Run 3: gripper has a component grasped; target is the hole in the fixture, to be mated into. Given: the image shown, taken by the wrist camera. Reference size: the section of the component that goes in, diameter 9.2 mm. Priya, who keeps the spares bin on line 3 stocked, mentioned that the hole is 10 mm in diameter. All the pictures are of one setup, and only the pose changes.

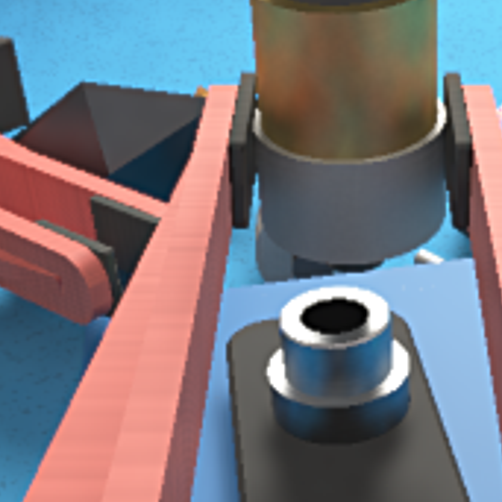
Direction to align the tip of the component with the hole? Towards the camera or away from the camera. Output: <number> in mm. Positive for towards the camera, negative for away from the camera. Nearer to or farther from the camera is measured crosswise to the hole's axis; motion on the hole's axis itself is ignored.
4.9
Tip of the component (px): [355, 255]
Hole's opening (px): [334, 315]
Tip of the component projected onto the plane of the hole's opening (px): [358, 295]
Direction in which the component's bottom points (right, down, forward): [0.04, 0.88, 0.48]

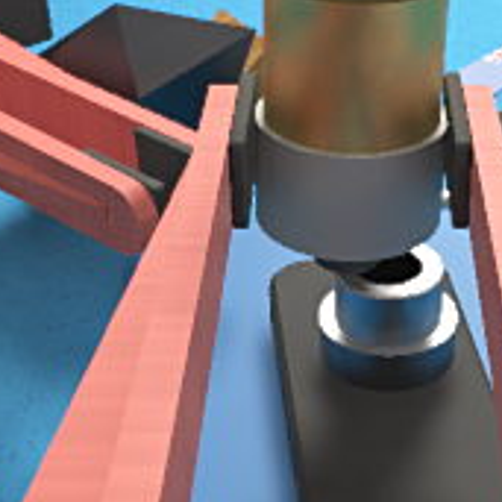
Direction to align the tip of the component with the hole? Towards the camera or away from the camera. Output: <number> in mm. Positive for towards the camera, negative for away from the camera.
-1.4
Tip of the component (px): [346, 257]
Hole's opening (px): [388, 265]
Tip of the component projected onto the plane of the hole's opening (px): [346, 271]
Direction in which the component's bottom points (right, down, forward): [-0.03, 0.90, 0.44]

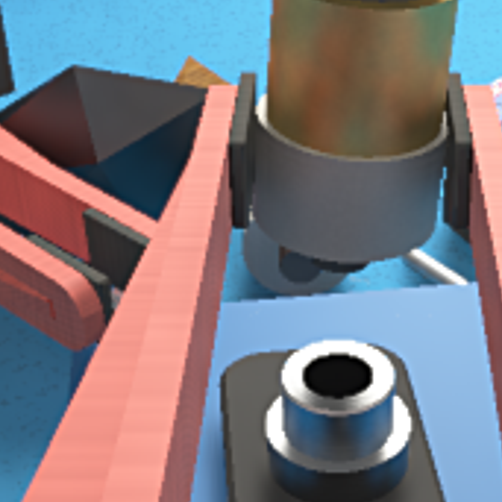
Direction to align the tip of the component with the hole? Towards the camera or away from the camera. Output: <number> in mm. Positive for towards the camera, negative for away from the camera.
12.2
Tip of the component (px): [339, 255]
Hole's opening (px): [337, 374]
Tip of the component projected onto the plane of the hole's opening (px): [340, 320]
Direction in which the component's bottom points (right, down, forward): [-0.09, 0.89, 0.45]

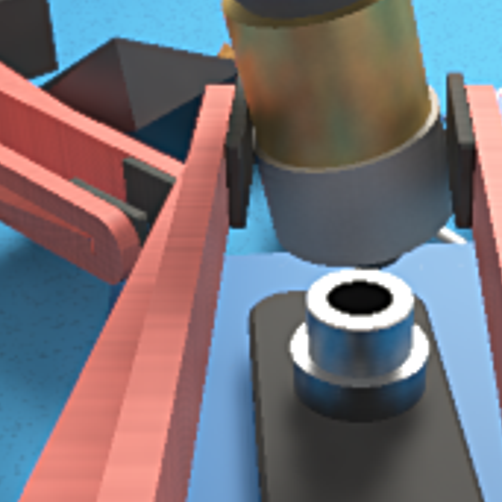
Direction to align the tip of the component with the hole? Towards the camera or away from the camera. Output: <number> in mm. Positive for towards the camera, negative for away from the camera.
0.0
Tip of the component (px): [374, 251]
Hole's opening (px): [360, 297]
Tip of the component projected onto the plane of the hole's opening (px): [373, 298]
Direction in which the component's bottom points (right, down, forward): [0.19, 0.84, 0.50]

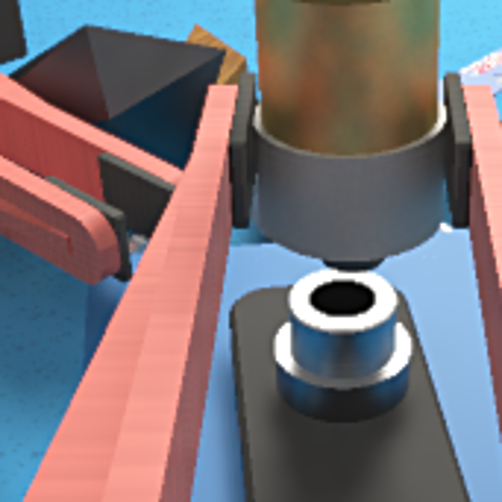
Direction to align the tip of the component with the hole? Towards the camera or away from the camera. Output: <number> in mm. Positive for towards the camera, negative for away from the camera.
-0.7
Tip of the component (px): [353, 256]
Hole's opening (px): [342, 298]
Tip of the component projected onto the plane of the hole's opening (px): [352, 300]
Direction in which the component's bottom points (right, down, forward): [0.02, 0.90, 0.44]

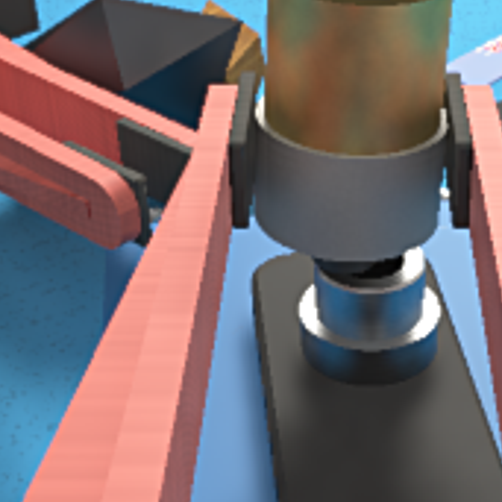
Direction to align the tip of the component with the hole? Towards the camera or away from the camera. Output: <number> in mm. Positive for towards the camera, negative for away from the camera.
0.0
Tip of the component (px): [343, 256]
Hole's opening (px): [370, 259]
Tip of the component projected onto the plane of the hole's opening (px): [343, 259]
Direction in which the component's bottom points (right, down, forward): [-0.06, 0.90, 0.44]

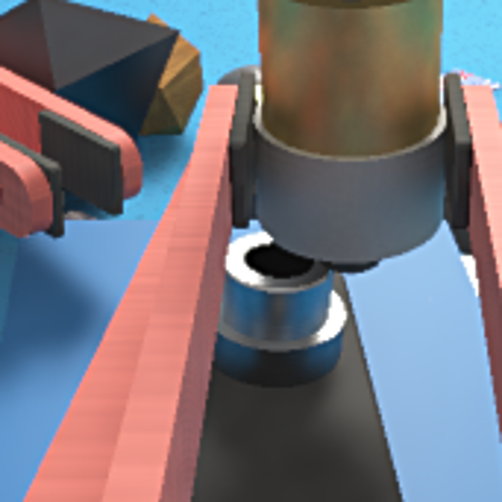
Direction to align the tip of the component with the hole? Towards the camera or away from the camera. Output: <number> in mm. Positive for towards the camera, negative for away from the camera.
1.4
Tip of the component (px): [350, 256]
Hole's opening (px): [278, 259]
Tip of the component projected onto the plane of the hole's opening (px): [350, 259]
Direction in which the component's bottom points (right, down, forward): [0.00, 0.89, 0.46]

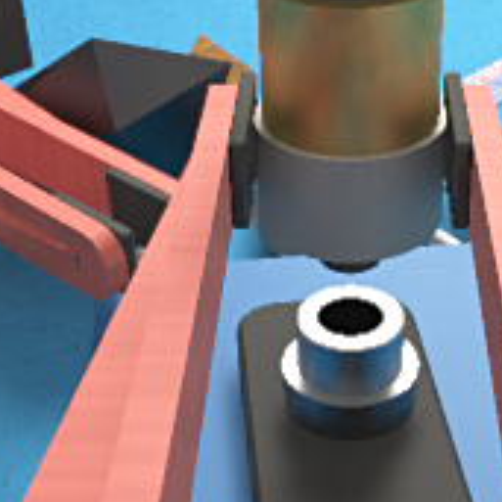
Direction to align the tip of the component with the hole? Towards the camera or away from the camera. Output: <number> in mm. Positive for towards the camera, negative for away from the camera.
0.0
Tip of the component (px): [350, 256]
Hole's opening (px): [350, 316]
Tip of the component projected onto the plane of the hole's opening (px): [350, 316]
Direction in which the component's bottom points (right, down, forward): [0.00, 0.89, 0.46]
